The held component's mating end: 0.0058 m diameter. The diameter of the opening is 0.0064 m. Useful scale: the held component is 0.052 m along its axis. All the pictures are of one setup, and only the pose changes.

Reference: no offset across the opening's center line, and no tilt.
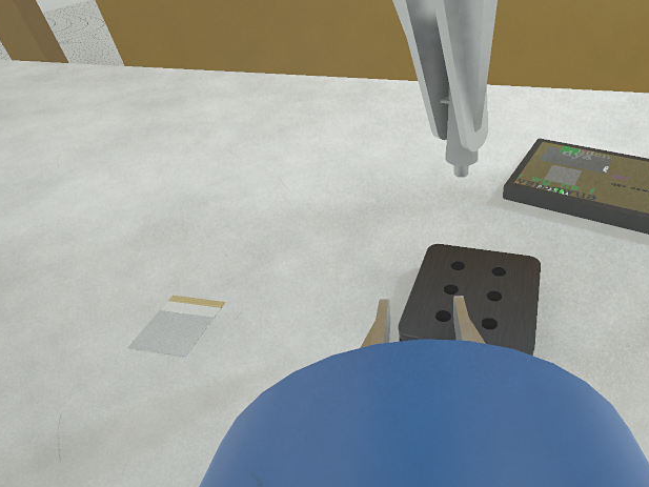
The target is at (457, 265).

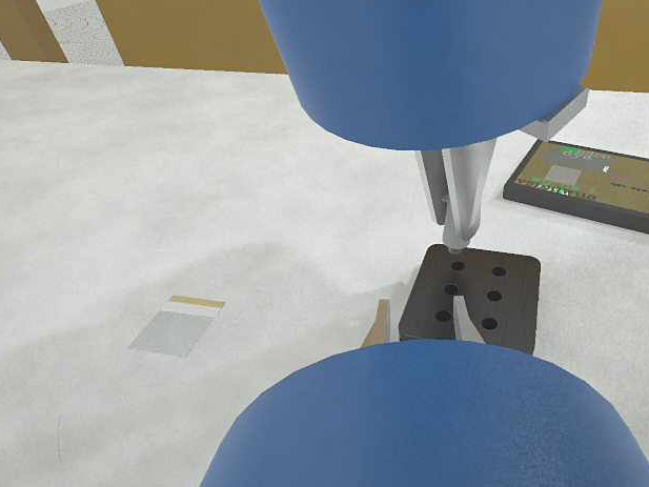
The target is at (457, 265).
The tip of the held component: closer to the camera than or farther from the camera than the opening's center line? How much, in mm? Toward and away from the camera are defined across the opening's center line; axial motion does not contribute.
farther, 1 mm
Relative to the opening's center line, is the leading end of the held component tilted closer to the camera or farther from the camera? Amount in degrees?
farther, 4 deg
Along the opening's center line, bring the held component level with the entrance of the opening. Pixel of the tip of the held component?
(454, 263)
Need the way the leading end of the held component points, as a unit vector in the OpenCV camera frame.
[-0.04, 0.70, 0.71]
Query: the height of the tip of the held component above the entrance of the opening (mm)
8 mm

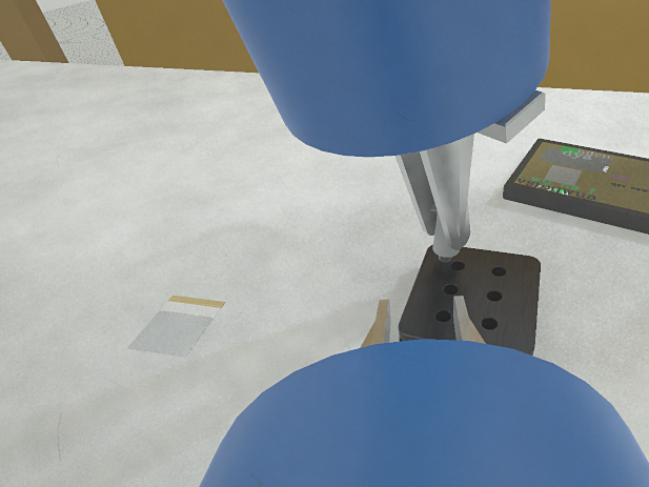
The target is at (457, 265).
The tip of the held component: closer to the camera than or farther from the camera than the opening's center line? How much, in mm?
farther, 4 mm
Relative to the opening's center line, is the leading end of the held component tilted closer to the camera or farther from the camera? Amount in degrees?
farther, 2 deg
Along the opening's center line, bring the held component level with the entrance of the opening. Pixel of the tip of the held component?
(445, 259)
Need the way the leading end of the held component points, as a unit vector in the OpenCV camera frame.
[-0.04, 0.72, 0.70]
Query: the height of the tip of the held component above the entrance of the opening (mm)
0 mm
